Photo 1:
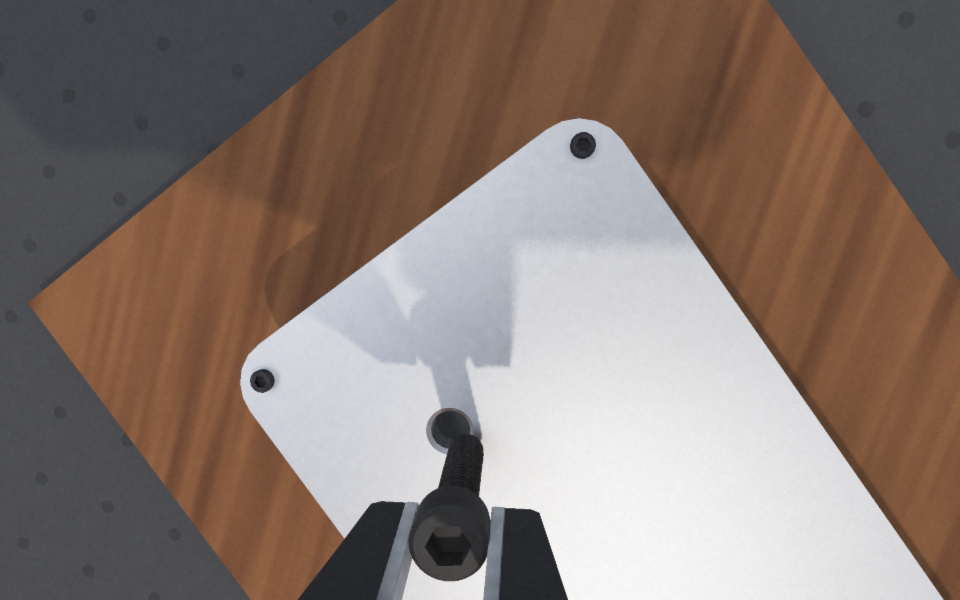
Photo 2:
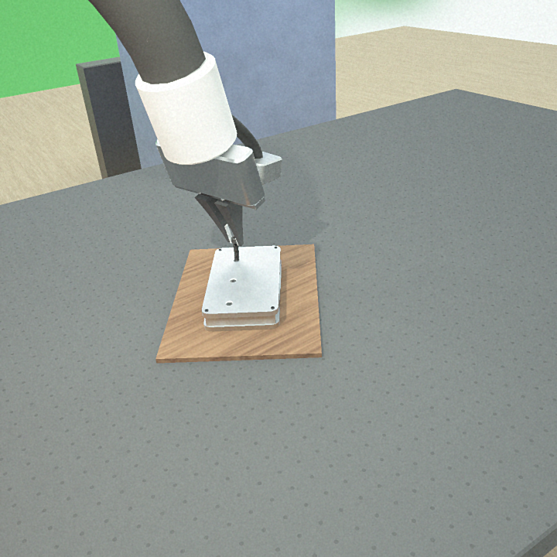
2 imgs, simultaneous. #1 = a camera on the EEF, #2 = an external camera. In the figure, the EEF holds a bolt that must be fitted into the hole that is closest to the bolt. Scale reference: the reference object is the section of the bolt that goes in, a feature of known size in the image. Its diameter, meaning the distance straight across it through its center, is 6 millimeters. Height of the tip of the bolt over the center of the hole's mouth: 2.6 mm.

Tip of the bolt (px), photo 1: (466, 450)
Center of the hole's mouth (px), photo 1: (450, 431)
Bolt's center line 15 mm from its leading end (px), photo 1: (458, 490)
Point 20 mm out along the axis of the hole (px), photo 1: (429, 481)
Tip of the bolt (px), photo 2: (237, 259)
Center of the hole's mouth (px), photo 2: (236, 260)
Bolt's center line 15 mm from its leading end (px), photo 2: (236, 248)
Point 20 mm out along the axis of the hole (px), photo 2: (234, 244)
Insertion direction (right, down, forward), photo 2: [0.06, 0.85, 0.52]
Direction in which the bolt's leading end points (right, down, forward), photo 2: [0.03, 0.84, 0.54]
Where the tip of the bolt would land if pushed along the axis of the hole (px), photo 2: (237, 261)
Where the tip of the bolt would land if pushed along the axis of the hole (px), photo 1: (468, 444)
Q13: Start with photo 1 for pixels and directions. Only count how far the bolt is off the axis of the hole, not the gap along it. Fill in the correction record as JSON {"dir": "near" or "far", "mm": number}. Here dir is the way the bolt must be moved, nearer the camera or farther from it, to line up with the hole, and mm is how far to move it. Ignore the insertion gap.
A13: {"dir": "near", "mm": 1.1}
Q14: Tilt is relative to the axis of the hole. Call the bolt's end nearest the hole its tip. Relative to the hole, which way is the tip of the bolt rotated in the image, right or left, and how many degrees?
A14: Left, 2 degrees
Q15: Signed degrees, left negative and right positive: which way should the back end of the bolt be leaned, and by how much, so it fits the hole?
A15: -2°
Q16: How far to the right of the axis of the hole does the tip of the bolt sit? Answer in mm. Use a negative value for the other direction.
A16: 3.7
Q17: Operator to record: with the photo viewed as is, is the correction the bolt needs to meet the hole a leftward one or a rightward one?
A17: Leftward
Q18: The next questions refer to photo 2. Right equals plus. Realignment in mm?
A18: -0.7 mm
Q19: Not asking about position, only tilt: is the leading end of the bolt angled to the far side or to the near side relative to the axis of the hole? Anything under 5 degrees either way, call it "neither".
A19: neither
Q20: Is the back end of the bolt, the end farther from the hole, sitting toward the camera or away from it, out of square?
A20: Toward the camera
